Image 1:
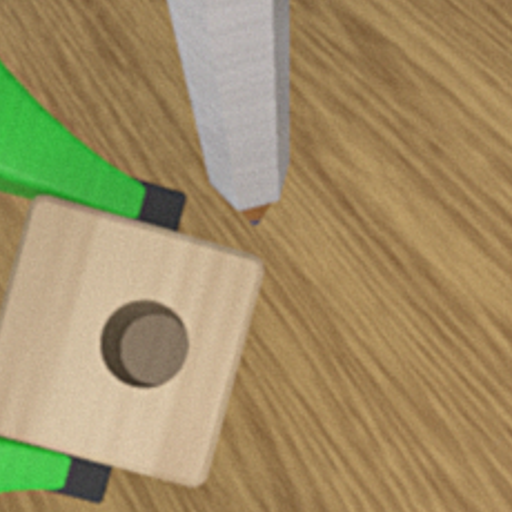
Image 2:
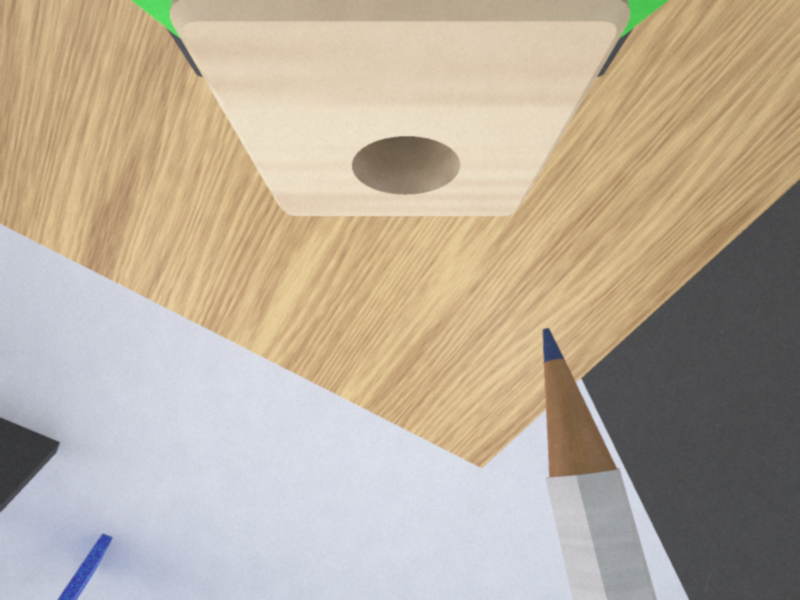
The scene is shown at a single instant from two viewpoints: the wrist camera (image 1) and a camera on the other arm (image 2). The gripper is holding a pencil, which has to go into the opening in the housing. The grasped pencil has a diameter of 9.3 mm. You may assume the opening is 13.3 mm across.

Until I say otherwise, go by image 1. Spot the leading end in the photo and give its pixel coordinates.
(255, 221)
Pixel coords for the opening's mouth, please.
(144, 344)
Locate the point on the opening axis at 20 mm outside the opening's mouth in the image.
(135, 339)
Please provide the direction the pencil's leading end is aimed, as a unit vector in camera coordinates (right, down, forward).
[0.04, 0.12, 0.99]
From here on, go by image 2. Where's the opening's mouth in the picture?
(405, 168)
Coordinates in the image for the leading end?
(545, 328)
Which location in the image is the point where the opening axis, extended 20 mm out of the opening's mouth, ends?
(406, 328)
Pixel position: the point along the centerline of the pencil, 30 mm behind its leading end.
(610, 582)
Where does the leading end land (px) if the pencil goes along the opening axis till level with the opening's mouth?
(535, 208)
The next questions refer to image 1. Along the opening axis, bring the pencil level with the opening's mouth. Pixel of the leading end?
(248, 239)
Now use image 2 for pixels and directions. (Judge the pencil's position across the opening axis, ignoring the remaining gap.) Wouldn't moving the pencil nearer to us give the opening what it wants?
Yes
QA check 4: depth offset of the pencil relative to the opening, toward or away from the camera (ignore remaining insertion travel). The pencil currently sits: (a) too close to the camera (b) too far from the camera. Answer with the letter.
b
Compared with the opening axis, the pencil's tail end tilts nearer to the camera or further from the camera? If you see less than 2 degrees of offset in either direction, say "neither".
Nearer
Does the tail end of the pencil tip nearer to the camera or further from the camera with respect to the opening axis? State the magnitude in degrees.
Nearer, 6 degrees
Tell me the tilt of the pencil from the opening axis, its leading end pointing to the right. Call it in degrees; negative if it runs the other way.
-8
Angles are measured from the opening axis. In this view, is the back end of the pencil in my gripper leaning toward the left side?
No
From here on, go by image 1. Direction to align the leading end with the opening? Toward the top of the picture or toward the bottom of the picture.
Down
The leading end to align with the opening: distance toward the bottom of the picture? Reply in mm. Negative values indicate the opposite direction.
16
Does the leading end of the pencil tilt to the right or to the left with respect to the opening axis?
Right
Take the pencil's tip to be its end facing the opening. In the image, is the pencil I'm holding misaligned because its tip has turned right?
Yes
